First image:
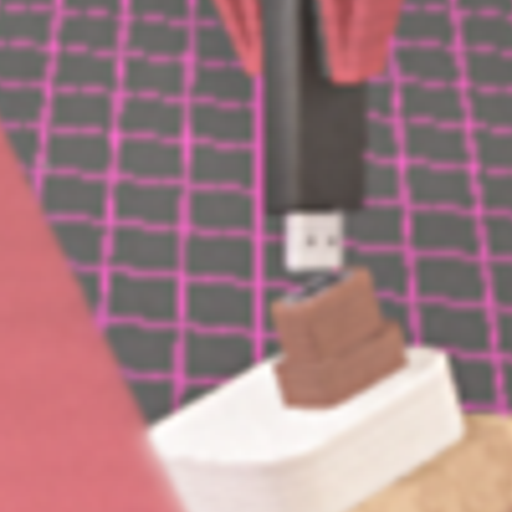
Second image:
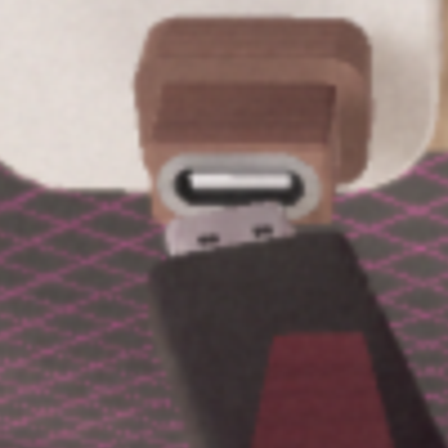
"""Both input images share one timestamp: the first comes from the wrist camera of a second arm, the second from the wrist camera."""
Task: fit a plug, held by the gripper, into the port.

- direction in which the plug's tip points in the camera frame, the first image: [0.03, 0.98, 0.18]
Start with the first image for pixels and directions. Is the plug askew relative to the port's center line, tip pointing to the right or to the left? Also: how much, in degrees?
15° left
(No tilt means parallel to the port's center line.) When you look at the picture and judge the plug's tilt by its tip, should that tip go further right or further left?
The tip should go further right.
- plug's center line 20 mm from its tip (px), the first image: (314, 107)
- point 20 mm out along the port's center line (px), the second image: (202, 371)
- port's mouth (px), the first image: (318, 287)
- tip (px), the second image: (225, 222)
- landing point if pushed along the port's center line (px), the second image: (230, 198)
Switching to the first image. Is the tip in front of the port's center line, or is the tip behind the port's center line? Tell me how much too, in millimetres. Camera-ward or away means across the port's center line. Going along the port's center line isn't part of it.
1.1 mm in front
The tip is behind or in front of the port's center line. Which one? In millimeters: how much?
1.1 mm in front
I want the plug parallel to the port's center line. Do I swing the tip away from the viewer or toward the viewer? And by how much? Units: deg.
12° away
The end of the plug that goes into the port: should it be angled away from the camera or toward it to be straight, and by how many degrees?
Away from the camera, 12°
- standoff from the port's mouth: 2.9 mm
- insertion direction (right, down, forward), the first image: [0.32, 0.89, 0.33]
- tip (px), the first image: (314, 268)
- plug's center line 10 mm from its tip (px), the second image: (260, 310)
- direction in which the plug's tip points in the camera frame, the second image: [-0.27, -0.63, 0.73]
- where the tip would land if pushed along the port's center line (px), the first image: (320, 289)
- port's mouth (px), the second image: (239, 187)
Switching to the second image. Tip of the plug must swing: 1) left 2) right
2
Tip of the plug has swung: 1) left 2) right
1
